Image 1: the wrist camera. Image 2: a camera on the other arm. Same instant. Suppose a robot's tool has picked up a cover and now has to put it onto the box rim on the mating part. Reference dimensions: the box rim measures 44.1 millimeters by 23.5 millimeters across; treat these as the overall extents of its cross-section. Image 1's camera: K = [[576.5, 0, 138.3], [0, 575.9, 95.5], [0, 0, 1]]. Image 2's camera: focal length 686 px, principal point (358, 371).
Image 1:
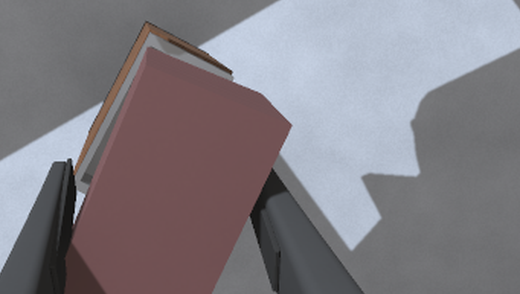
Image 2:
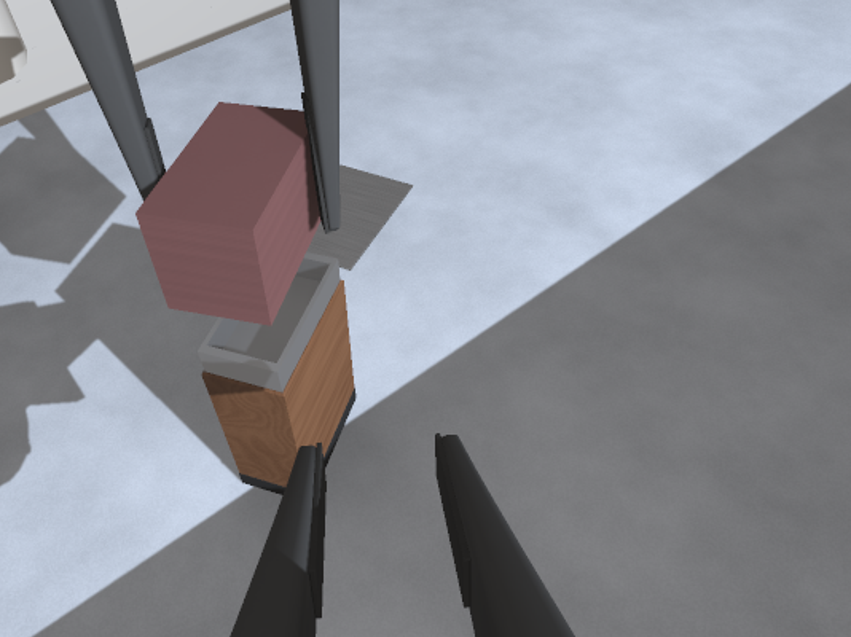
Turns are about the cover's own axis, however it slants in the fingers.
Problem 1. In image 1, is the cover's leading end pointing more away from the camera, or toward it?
away

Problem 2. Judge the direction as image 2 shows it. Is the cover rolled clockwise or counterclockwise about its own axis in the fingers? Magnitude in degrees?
27° clockwise

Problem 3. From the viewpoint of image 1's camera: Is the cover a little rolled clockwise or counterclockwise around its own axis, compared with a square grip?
clockwise

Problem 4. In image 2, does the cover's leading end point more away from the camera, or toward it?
away
